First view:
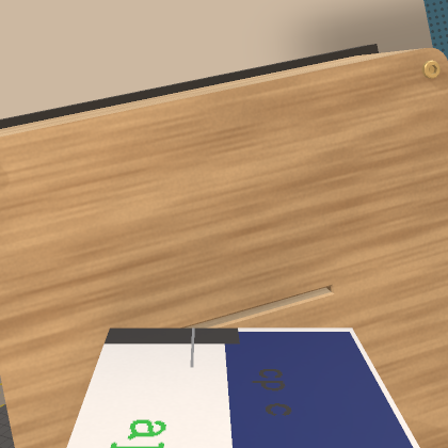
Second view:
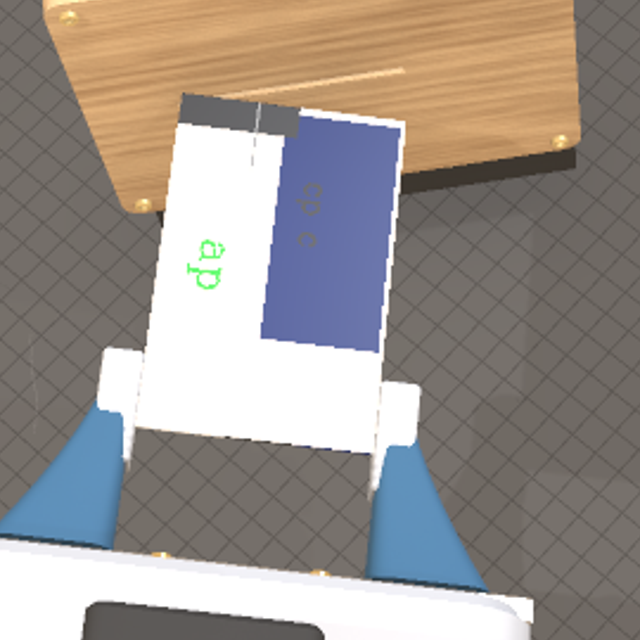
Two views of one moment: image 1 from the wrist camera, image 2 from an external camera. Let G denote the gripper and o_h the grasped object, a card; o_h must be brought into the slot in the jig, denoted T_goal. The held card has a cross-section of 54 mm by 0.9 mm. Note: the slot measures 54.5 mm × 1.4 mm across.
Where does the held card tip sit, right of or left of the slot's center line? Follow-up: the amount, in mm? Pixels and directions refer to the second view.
0 mm

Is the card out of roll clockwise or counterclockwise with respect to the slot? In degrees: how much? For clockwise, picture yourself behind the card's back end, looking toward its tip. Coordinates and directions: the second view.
11.2 deg clockwise

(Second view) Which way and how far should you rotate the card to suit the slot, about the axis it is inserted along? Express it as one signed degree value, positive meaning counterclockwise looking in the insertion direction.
+11.2°
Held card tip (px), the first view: (230, 329)
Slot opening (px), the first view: (223, 320)
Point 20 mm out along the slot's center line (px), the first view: (247, 355)
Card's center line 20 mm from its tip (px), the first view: (235, 371)
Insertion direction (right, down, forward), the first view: [-0.21, 0.03, 0.98]
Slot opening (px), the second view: (290, 86)
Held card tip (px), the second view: (294, 107)
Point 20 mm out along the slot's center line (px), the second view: (299, 159)
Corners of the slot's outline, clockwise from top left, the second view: (182, 101), (398, 69), (399, 71), (183, 104)
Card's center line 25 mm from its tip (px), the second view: (283, 200)
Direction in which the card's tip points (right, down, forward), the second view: [0.07, -0.90, 0.44]
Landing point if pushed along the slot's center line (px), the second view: (291, 87)
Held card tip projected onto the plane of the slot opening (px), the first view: (224, 320)
